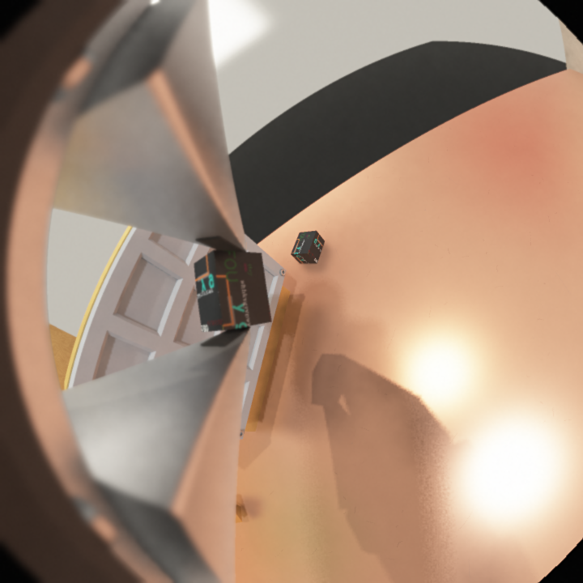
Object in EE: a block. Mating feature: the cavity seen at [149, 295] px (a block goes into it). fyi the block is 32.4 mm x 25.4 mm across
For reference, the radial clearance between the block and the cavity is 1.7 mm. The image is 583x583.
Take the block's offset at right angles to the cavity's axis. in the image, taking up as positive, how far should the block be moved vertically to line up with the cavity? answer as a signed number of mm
+4.5 mm
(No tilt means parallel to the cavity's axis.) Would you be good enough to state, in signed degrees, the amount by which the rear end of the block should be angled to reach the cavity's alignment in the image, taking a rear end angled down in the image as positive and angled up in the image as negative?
+7°
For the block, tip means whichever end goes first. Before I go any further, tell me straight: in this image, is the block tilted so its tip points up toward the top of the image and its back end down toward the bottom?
No
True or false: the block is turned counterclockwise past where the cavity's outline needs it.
True
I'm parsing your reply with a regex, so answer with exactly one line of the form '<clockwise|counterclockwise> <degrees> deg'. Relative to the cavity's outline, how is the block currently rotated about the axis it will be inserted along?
counterclockwise 29 deg
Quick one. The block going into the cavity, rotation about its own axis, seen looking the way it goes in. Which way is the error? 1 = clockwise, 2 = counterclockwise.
2
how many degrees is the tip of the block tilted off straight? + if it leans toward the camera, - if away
-7°
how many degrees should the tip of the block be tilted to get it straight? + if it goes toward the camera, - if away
+7°
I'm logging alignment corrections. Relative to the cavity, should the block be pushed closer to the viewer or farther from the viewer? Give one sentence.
It should be pushed closer to the viewer.
